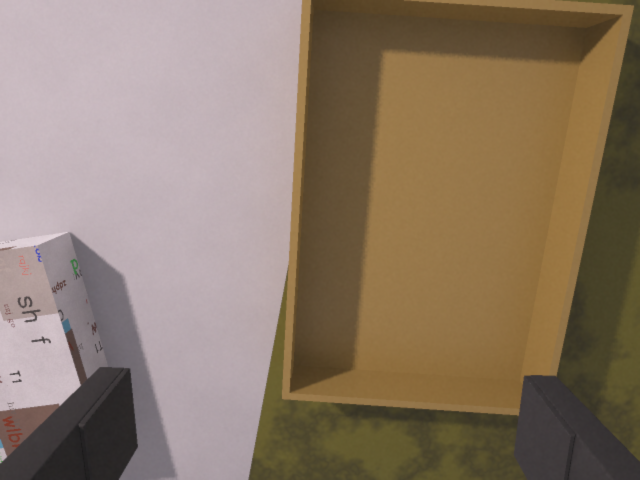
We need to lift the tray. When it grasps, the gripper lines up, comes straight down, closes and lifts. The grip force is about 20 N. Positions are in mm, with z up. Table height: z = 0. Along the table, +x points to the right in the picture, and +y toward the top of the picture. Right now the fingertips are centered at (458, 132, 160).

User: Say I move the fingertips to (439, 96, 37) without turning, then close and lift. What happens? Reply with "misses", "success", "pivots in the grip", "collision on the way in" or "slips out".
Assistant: misses

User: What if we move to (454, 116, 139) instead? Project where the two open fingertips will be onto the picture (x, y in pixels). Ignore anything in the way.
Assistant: (155, 414) and (471, 421)

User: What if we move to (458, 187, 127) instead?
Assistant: (162, 171) and (493, 175)

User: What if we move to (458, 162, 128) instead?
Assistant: (168, 255) and (485, 259)
